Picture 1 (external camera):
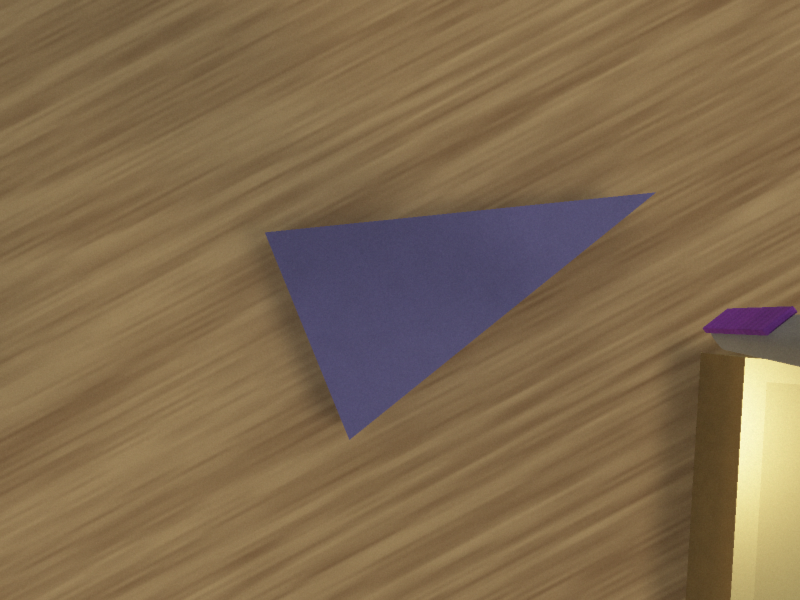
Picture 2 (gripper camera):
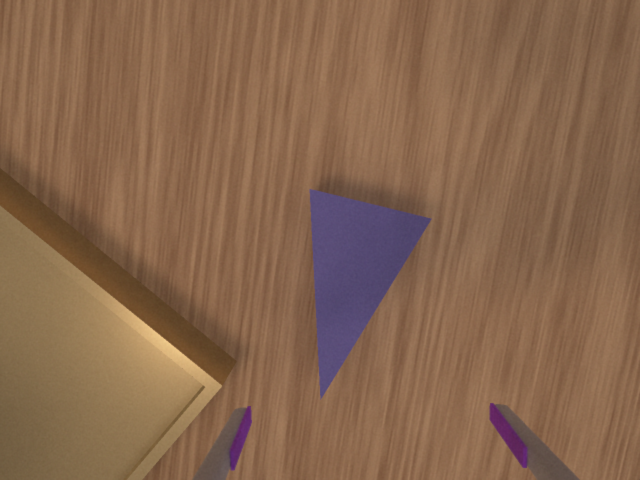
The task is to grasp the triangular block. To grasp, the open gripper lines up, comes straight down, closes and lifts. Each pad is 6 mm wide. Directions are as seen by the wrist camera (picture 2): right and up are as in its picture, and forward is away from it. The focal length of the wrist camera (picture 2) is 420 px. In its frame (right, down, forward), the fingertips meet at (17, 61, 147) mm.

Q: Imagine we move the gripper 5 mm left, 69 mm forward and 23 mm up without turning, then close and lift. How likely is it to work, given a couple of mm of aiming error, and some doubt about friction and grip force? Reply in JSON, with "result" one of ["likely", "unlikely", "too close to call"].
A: {"result": "too close to call"}

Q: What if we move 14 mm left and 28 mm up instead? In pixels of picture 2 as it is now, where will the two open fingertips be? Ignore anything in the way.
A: (211, 334) and (448, 330)

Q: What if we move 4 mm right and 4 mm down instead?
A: (262, 425) and (500, 422)

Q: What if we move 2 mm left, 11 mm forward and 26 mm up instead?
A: (251, 334) and (472, 329)

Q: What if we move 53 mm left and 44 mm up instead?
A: (100, 291) and (335, 285)

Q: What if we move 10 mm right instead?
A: (279, 414) and (518, 411)

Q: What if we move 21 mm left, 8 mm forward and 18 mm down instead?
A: (199, 452) and (424, 450)
